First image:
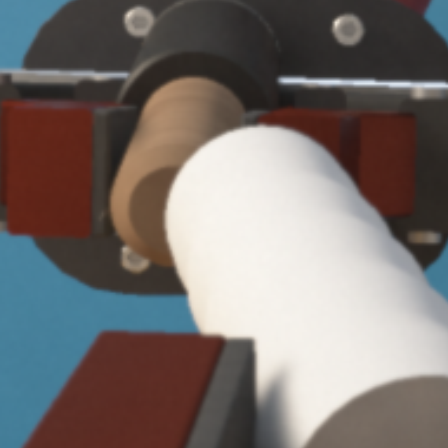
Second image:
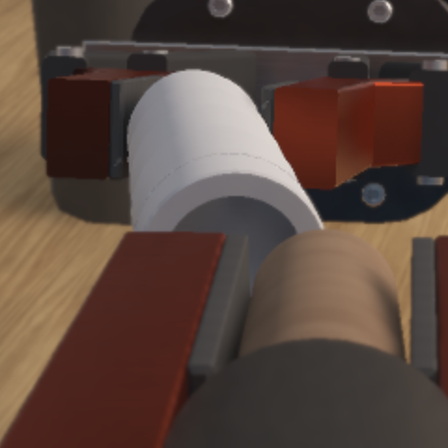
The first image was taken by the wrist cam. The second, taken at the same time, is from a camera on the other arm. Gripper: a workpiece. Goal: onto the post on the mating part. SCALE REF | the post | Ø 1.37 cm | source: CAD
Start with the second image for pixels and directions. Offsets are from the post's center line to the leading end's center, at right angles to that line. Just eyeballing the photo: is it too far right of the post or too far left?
It's too far left.

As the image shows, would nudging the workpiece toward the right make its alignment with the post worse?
No

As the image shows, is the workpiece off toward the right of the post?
No

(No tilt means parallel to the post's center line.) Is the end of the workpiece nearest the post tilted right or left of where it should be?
right

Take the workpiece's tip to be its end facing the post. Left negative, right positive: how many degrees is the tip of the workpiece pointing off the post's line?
9°
